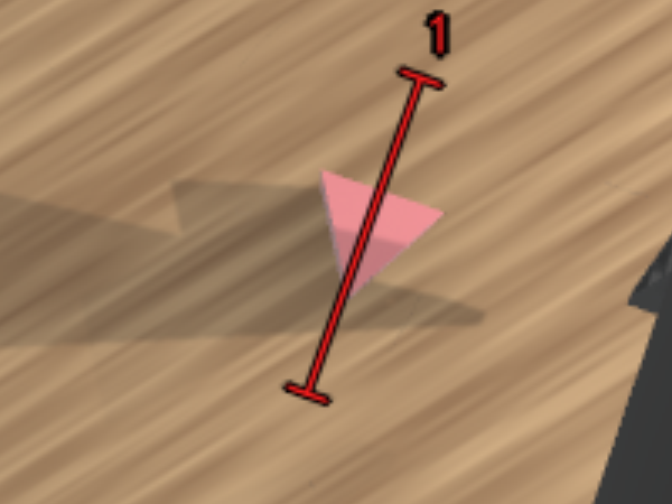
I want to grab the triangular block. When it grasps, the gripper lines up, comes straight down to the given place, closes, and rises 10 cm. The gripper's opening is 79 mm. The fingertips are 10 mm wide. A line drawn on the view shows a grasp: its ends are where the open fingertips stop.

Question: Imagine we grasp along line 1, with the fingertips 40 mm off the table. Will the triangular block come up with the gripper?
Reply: No.
